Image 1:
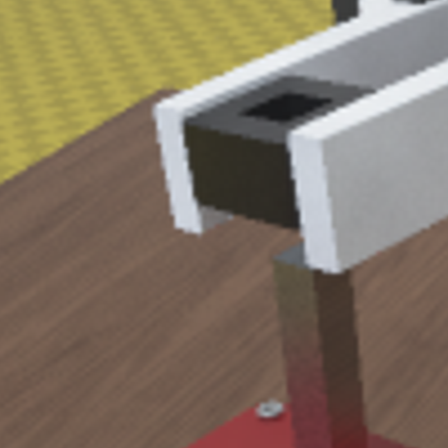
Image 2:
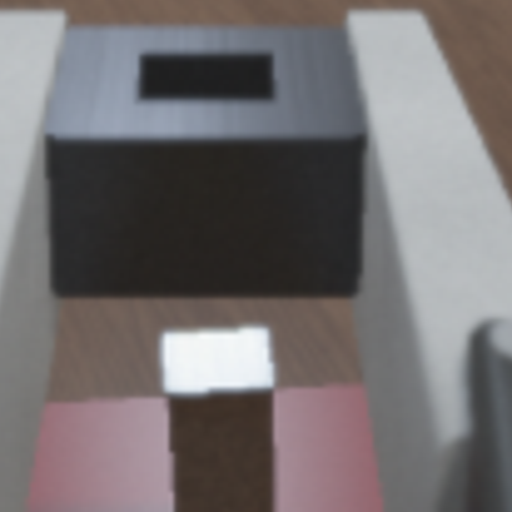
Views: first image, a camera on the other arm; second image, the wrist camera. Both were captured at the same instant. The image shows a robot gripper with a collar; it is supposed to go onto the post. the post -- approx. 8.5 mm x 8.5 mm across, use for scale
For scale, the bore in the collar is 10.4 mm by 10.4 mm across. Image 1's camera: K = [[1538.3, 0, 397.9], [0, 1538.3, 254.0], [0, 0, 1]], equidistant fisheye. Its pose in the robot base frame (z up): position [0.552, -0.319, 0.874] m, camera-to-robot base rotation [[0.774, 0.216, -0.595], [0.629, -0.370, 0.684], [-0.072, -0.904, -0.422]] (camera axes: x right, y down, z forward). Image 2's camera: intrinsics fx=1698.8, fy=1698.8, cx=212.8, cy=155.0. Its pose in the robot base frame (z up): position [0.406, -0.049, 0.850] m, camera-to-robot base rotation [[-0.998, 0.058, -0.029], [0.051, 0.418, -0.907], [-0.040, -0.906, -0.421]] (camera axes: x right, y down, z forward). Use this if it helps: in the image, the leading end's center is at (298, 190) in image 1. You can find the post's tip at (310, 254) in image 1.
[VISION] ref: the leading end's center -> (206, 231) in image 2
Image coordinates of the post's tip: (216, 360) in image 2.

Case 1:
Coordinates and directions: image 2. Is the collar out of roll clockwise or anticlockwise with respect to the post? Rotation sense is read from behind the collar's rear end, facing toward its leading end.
clockwise
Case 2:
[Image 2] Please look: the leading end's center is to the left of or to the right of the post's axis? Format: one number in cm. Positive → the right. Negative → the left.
-0.04
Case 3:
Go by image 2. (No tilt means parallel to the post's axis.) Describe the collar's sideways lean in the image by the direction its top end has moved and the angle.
Right, 2°
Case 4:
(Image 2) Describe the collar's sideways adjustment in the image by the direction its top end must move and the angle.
Left, 2°
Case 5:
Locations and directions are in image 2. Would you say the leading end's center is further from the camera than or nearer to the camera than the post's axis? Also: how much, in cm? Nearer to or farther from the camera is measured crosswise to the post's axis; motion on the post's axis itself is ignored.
0.13 cm further
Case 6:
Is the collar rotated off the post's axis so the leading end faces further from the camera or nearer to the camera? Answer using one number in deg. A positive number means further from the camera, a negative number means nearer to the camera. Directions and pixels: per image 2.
-1
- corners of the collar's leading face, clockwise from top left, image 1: (191, 204), (299, 153), (406, 176), (297, 233)
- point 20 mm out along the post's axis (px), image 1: (297, 131)
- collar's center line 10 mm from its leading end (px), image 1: (289, 127)
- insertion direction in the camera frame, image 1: [0.07, 0.90, 0.42]
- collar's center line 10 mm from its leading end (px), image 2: (206, 115)
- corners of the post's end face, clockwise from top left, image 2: (163, 336), (264, 330), (272, 384), (166, 391)
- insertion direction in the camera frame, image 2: [0.04, 0.91, 0.42]
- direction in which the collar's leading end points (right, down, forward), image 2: [0.00, 0.92, 0.40]
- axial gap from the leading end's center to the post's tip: 1.11 cm
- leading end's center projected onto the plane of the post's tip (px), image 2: (212, 351)
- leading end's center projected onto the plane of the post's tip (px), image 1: (306, 257)
